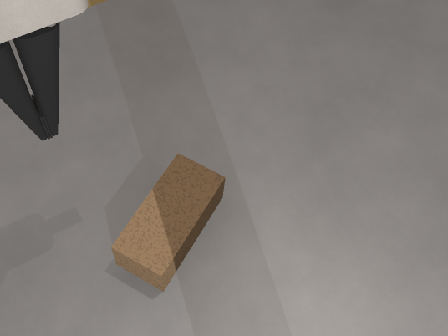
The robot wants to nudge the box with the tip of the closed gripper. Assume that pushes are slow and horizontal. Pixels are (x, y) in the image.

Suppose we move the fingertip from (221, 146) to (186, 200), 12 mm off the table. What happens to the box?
It slides along with almost no turn.
